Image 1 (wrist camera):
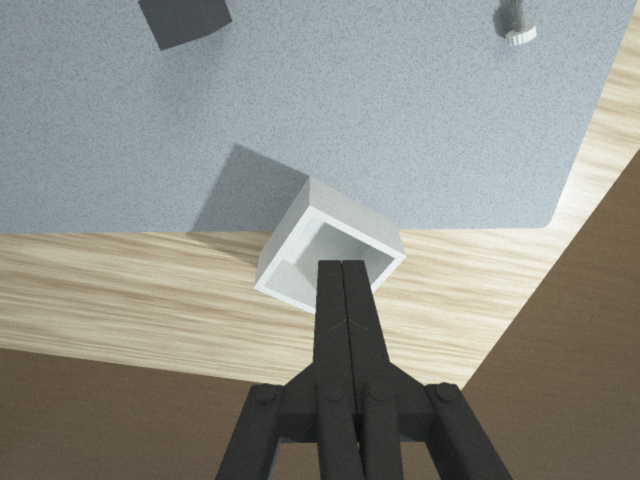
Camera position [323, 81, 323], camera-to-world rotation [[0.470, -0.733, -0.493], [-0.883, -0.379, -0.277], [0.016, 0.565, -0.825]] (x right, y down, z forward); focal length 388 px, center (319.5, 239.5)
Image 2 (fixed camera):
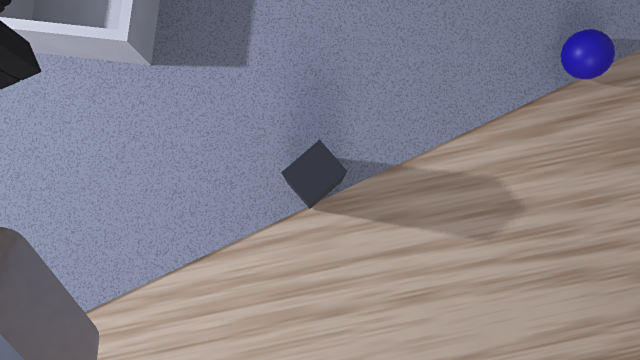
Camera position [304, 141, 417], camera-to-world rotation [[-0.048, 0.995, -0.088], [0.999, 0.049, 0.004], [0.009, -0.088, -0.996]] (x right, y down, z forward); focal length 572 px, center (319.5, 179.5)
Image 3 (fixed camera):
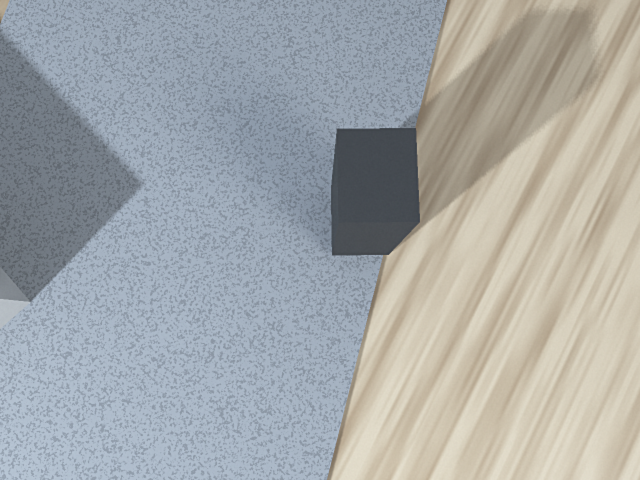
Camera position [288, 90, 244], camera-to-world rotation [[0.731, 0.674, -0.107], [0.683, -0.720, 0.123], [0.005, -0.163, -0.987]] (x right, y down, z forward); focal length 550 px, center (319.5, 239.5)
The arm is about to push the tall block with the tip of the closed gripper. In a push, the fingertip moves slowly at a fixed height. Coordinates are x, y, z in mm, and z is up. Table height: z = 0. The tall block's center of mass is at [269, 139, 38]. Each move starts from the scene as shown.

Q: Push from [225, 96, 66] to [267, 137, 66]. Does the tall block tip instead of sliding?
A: Yes.

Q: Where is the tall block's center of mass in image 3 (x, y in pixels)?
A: [367, 202]

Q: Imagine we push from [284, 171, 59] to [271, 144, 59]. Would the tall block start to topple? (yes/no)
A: yes
